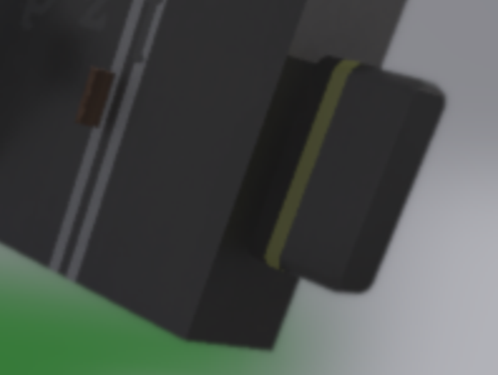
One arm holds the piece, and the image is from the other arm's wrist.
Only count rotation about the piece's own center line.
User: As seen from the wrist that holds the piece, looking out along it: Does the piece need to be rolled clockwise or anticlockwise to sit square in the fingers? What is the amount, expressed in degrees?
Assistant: Anticlockwise, 5 deg
